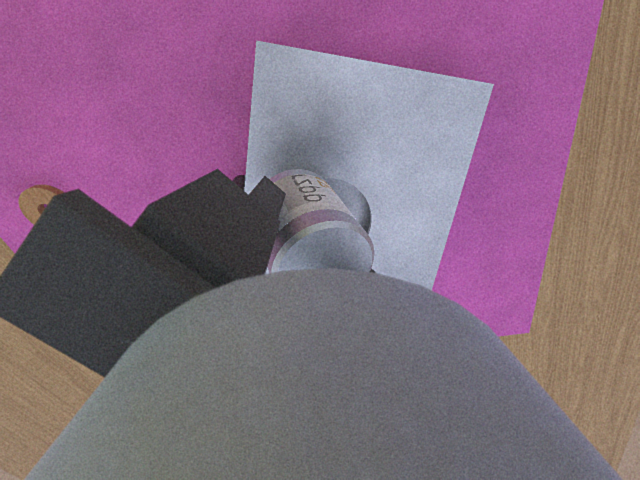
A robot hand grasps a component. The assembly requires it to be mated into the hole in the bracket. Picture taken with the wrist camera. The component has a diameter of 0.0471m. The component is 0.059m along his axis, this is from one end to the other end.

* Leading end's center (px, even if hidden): x=293, y=207
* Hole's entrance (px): x=328, y=221
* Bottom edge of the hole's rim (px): x=328, y=261
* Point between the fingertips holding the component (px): x=312, y=245
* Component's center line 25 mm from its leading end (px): x=305, y=229
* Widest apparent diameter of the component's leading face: 75 px
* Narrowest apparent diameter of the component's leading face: 65 px
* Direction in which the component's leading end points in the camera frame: [-0.30, -0.54, 0.78]
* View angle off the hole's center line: 17°
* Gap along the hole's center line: 20.9 mm
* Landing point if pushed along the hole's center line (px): x=295, y=199
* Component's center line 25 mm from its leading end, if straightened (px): x=291, y=219

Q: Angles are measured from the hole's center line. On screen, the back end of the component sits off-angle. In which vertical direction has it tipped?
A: Down

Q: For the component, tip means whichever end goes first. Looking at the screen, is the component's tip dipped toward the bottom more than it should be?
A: No

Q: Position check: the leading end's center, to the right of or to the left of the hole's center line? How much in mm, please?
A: 21.4 mm left

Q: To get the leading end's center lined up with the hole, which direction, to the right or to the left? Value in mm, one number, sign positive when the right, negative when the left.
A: 21.4

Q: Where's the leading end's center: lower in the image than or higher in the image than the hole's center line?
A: Higher

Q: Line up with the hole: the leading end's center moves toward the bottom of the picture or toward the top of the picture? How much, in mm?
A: 15.2 mm down

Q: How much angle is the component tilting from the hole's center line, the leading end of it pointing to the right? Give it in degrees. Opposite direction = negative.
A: -16
